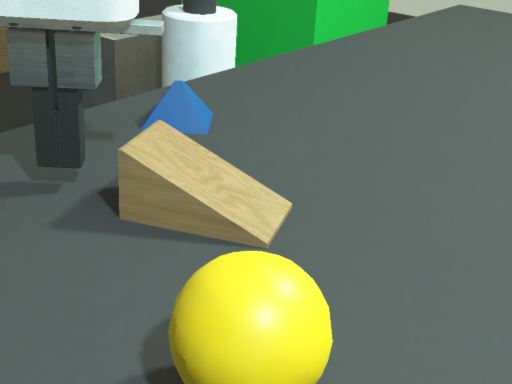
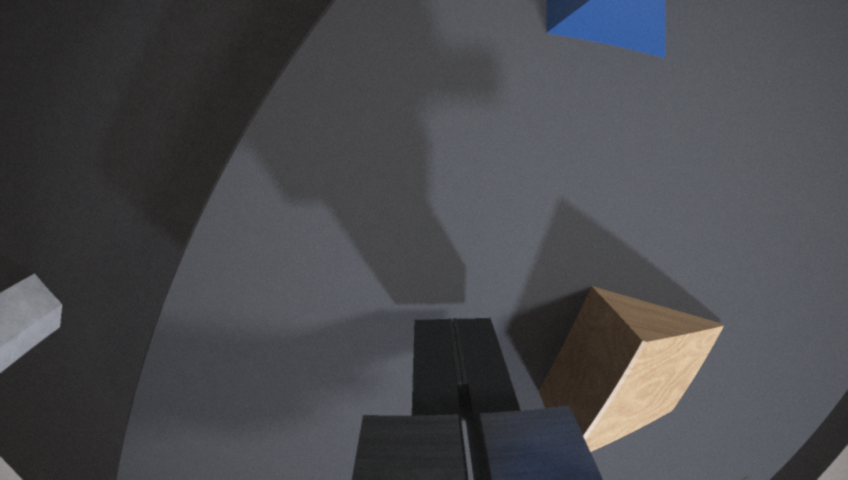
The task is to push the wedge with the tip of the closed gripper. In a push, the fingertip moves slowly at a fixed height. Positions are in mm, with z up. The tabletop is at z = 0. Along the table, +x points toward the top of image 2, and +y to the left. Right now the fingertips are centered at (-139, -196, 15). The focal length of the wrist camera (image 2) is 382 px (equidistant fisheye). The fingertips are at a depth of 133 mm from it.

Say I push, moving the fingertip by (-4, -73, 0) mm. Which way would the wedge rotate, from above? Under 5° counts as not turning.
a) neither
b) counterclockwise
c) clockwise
c
